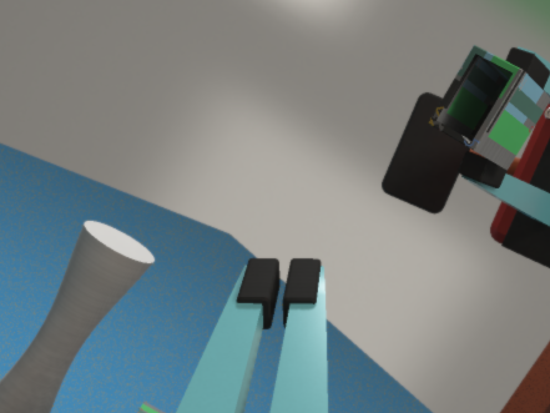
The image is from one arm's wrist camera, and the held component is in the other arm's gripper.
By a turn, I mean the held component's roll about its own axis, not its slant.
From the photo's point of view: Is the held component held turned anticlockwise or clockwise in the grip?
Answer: clockwise

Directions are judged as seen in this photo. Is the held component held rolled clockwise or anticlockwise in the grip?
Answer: clockwise

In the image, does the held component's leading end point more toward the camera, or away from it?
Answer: toward

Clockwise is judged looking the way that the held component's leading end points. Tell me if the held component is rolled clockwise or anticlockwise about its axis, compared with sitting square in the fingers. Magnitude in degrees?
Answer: anticlockwise, 8 degrees

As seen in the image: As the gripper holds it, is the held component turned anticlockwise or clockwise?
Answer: clockwise
